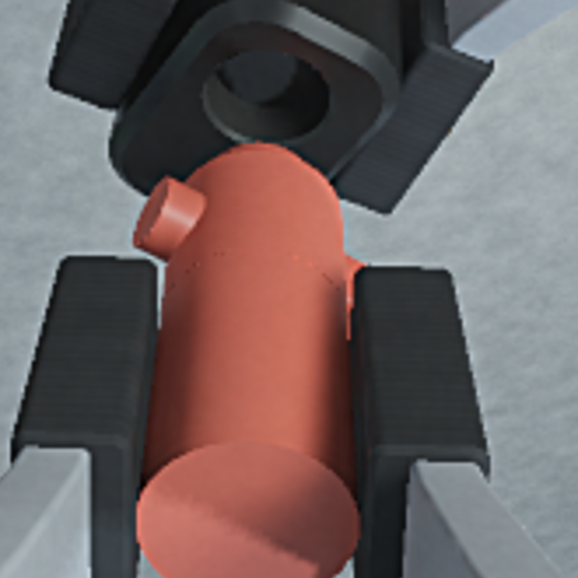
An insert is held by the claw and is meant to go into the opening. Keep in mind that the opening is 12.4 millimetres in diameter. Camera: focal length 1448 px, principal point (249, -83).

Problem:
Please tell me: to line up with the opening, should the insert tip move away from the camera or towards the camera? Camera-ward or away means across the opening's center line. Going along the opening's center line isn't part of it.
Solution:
towards

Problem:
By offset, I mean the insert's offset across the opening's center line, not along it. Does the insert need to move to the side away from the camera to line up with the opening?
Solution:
No

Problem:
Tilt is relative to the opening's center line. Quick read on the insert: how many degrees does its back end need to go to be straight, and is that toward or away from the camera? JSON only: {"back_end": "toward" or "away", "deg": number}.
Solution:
{"back_end": "away", "deg": 11}
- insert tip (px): (258, 188)
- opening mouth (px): (268, 100)
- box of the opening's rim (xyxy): [207, 53, 329, 145]
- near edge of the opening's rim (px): (273, 54)
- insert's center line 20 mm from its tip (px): (253, 321)
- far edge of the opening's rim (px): (263, 144)
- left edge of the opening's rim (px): (207, 93)
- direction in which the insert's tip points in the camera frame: [0.02, -0.41, 0.91]
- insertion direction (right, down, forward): [0.08, -0.58, 0.81]
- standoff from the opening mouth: 6.2 mm
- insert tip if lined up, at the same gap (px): (263, 144)
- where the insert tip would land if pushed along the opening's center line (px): (262, 144)
